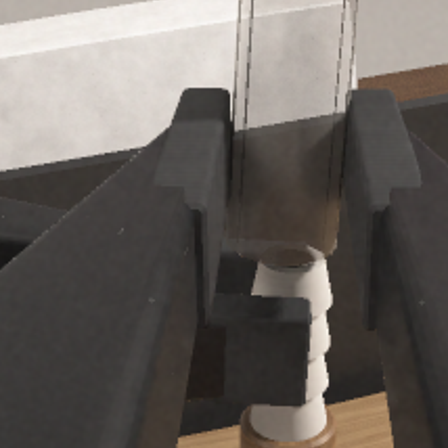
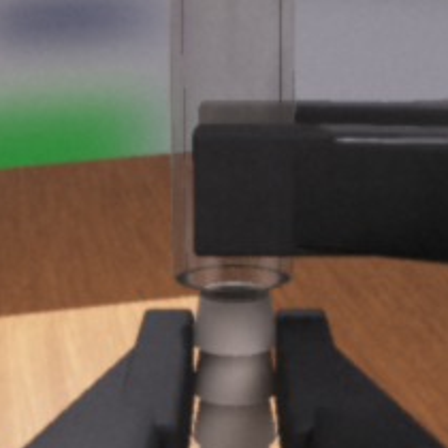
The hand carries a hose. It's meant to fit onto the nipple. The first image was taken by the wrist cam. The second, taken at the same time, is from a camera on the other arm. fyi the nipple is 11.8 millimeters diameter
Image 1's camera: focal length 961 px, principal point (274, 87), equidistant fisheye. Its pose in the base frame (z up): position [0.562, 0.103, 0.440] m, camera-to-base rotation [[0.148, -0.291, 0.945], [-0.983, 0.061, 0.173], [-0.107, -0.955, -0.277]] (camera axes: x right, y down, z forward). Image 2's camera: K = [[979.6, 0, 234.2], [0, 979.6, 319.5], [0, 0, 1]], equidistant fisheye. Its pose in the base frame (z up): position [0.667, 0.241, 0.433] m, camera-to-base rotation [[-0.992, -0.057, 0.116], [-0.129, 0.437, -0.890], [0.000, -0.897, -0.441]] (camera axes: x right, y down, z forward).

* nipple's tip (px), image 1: (292, 258)
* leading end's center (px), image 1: (280, 241)
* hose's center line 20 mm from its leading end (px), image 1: (290, 106)
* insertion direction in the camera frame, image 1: [-0.01, 0.96, 0.28]
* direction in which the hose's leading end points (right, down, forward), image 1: [-0.06, 0.96, 0.28]
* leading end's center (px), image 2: (232, 277)
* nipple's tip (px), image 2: (234, 292)
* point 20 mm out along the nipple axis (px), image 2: (235, 140)
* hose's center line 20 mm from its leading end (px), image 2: (232, 122)
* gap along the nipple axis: 2.4 mm
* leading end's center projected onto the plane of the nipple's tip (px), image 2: (232, 295)
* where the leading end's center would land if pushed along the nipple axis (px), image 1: (280, 257)
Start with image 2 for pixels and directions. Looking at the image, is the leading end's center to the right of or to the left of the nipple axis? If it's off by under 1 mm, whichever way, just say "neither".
neither
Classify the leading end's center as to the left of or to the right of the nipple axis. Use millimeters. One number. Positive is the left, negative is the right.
0.2
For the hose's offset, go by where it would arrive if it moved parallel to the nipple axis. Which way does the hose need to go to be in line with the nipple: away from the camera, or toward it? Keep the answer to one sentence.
It needs to go away from the camera.
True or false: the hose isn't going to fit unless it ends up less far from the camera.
False
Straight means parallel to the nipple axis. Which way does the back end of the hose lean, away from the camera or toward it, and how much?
Away from the camera, 2.9 degrees.
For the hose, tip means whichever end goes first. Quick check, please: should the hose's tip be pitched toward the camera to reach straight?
No
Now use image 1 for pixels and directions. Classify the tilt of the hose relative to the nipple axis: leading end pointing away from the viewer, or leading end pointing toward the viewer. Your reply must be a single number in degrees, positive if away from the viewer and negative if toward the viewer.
-0.3
